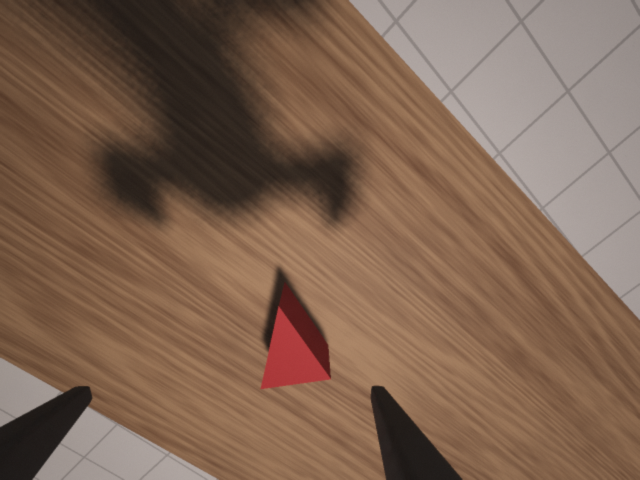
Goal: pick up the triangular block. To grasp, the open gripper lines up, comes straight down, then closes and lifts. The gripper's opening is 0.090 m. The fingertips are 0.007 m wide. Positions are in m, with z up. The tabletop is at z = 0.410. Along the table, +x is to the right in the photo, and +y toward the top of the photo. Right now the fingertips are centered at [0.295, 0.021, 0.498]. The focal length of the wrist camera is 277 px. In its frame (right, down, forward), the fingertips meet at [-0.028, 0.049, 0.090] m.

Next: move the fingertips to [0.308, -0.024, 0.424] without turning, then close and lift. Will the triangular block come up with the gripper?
Yes

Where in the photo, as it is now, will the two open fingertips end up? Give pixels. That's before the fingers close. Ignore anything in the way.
[220, 355] and [364, 356]

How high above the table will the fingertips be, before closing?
0.014 m
